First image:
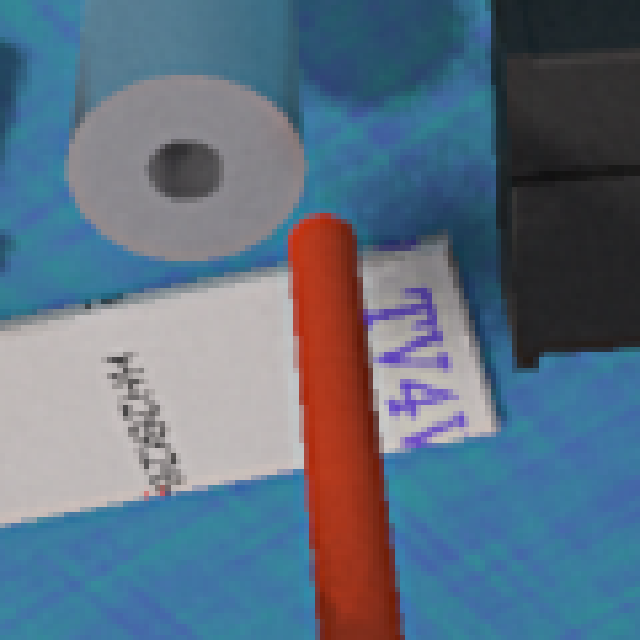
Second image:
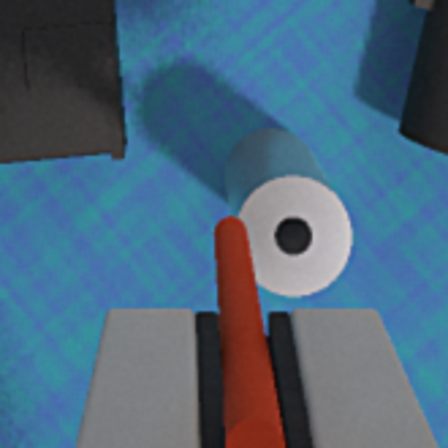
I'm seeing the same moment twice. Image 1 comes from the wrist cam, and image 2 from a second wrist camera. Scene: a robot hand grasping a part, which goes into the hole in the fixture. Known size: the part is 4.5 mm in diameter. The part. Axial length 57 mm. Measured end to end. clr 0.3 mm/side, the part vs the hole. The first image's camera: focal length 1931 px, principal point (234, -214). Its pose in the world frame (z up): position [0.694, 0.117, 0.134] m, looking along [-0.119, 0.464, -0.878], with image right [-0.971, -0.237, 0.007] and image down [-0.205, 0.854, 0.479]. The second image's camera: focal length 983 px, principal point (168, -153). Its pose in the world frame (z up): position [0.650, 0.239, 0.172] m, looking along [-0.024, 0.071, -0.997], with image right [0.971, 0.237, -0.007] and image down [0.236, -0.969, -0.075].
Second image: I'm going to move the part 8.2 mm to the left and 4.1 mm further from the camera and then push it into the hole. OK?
Not yet. That move goes the wrong way. Shift the part 8.2 mm to the right and 4.1 mm further from the camera. Then guide it straight in.
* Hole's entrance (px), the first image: (186, 170)
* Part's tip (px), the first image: (322, 240)
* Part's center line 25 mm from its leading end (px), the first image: (353, 562)
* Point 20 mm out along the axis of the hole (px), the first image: (181, 394)
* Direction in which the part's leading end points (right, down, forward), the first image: [-0.03, -0.50, 0.86]
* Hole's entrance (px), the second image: (293, 236)
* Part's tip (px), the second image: (230, 233)
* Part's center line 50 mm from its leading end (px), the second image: (250, 407)
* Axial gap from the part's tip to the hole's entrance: 4.9 mm
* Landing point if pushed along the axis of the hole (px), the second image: (228, 222)
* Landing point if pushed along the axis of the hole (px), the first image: (318, 190)
